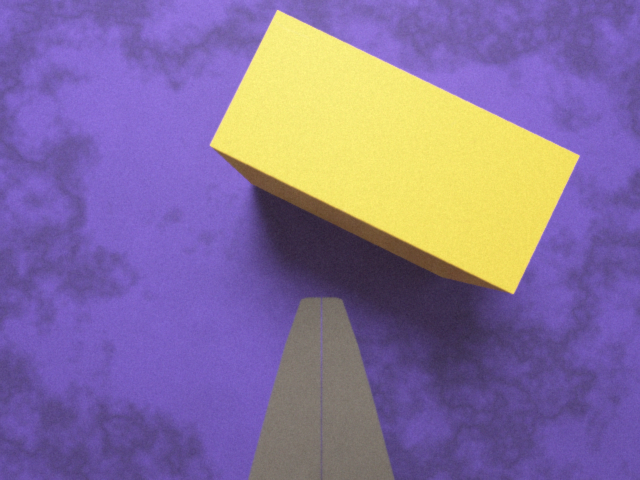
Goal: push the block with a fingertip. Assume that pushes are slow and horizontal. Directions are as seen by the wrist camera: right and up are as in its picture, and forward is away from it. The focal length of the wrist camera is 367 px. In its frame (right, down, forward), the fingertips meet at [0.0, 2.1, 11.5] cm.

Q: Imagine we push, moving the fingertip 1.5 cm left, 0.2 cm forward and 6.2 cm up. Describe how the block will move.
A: It slides, and turns clockwise by about 25° (seen from above).

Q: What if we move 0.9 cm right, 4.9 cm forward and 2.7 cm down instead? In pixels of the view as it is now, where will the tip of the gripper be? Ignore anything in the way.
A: [340, 346]
